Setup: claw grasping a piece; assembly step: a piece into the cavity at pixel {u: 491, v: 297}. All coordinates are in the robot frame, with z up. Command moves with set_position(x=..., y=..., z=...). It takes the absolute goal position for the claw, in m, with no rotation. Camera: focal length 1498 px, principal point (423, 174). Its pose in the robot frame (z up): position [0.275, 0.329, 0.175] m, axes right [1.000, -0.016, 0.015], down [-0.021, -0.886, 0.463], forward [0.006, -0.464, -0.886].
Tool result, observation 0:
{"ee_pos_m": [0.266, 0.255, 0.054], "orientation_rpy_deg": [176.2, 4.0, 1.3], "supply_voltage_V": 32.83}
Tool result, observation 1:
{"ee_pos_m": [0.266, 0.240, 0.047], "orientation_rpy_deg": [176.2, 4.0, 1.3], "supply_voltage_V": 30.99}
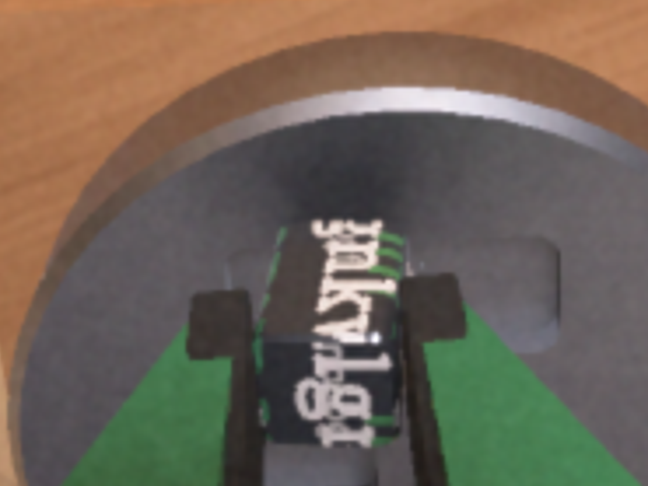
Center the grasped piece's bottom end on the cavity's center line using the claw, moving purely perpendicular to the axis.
set_position(x=0.283, y=0.232, z=0.047)
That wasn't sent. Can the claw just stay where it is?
set_position(x=0.266, y=0.240, z=0.047)
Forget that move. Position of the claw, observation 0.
[0.266, 0.255, 0.054]
